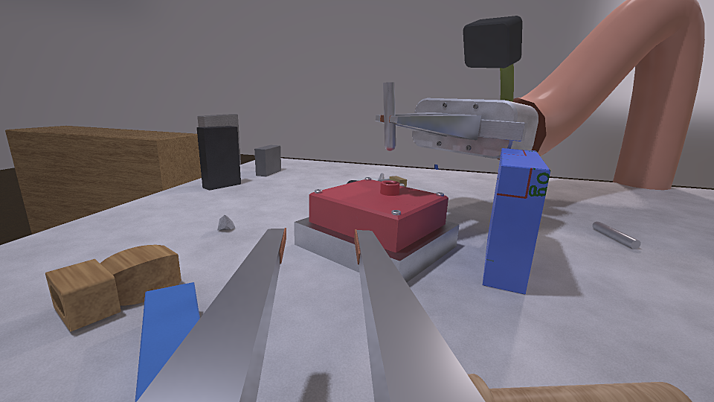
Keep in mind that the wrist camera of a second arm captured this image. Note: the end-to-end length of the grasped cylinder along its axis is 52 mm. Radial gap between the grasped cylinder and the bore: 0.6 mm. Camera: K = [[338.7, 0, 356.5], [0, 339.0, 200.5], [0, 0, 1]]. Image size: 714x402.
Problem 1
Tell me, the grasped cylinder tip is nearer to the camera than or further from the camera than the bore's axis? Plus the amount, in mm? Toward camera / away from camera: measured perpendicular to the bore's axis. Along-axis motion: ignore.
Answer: Can't tell exactly from this view: somewhere between 5 mm nearer and 11 mm further. I'd look again from closer, or from another side.
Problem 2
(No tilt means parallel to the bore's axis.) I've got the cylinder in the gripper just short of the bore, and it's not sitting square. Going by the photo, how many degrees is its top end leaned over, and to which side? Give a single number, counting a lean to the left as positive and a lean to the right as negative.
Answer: 5°
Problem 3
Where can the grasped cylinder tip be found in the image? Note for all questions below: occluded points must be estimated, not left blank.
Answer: (390, 150)
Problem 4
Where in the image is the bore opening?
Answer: (390, 182)
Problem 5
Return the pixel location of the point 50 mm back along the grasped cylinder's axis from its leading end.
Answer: (388, 86)
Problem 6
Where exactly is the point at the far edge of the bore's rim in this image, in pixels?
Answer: (390, 181)
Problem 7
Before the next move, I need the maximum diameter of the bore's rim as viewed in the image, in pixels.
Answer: 12 px
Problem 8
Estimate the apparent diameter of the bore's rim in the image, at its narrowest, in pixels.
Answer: 3 px
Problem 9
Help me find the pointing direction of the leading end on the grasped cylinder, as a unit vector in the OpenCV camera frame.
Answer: [0.05, 0.97, 0.25]
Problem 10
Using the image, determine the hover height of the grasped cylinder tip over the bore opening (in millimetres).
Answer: 27 mm
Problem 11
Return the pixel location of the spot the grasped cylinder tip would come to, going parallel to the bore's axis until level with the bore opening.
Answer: (388, 182)
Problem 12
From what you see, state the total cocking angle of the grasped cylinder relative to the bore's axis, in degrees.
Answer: 5°
